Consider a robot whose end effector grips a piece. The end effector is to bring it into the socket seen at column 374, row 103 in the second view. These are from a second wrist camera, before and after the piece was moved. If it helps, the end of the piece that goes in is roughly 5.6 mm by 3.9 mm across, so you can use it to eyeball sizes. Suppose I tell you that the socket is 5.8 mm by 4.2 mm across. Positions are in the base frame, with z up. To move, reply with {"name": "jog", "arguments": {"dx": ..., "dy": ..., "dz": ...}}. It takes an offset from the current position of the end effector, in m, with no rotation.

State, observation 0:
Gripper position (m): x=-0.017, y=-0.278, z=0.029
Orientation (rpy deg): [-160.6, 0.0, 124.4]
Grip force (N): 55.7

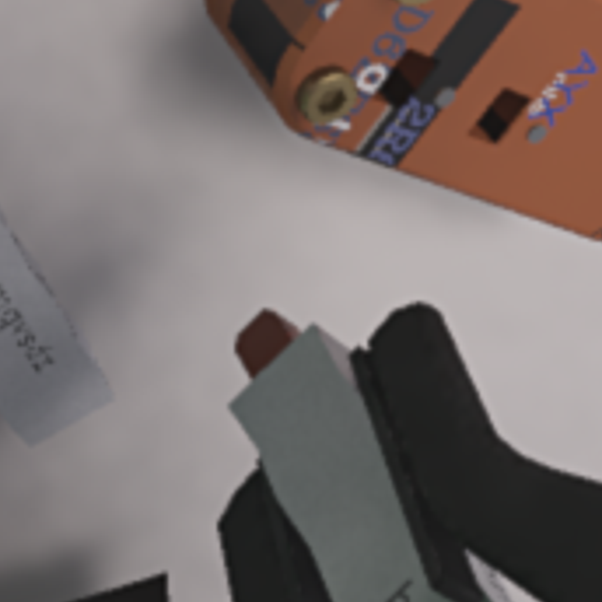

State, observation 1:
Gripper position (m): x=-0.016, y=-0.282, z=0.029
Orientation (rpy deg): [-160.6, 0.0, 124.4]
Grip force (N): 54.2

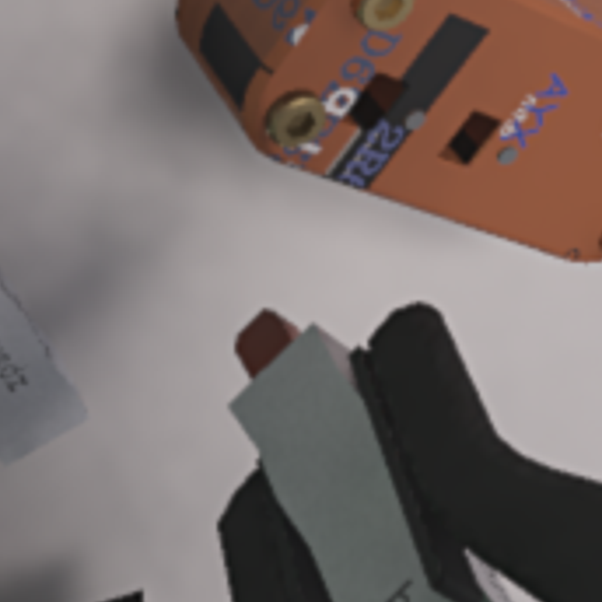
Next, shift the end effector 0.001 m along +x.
{"name": "jog", "arguments": {"dx": 0.001, "dy": 0.000, "dz": 0.000}}

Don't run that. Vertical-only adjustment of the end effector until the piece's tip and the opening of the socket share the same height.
{"name": "jog", "arguments": {"dx": 0.000, "dy": 0.000, "dz": 0.000}}
